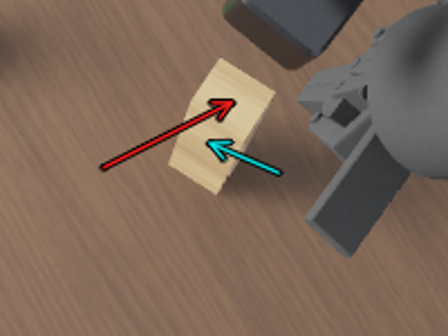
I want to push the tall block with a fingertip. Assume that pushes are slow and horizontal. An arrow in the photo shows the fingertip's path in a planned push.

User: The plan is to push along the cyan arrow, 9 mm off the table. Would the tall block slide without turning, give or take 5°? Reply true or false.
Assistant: false
